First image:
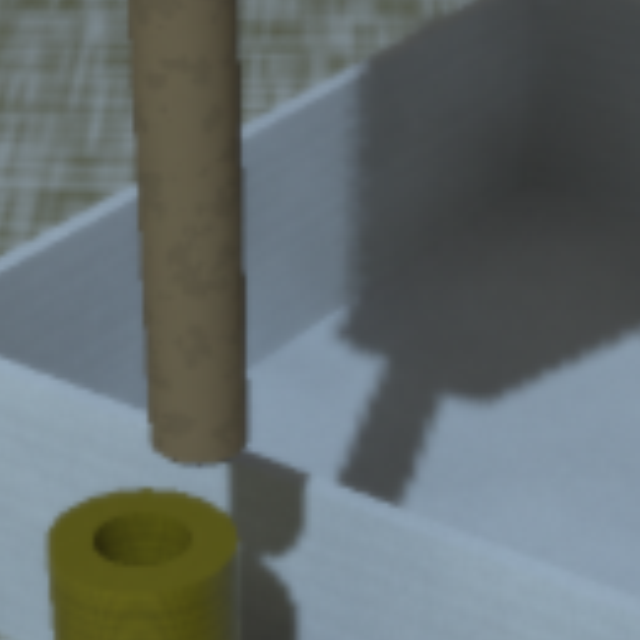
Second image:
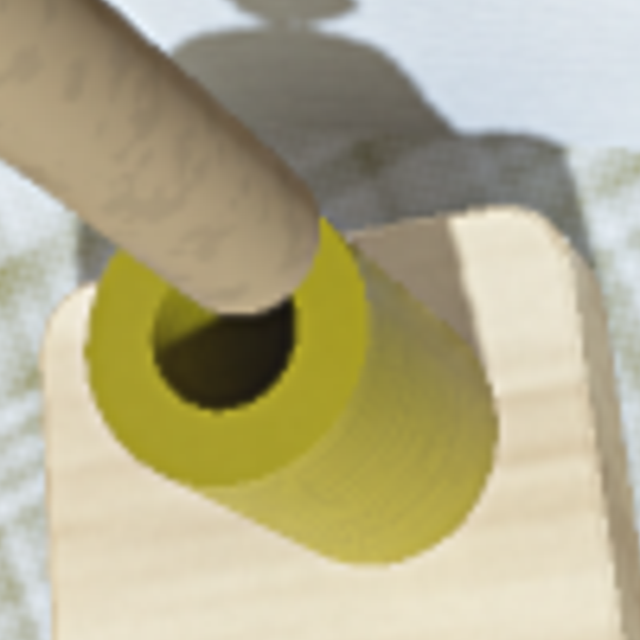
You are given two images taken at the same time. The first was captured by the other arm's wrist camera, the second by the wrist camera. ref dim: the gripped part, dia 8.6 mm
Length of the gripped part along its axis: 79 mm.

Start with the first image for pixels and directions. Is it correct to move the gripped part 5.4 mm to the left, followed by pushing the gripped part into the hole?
Yes. It's already straight, so go ahead.
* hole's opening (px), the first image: (142, 539)
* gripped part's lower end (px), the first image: (199, 445)
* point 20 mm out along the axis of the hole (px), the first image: (131, 341)
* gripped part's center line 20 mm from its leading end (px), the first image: (191, 234)
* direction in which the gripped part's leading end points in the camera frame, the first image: [-0.06, 0.82, 0.57]
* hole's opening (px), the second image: (224, 333)
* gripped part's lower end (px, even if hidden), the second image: (248, 238)
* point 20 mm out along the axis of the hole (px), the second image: (90, 243)
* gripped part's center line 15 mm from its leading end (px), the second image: (143, 153)
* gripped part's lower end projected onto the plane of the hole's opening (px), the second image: (304, 282)
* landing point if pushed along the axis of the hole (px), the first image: (202, 538)
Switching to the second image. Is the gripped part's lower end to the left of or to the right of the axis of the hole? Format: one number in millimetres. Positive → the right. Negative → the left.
4.7
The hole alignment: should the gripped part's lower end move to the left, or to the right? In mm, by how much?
4.7 mm left
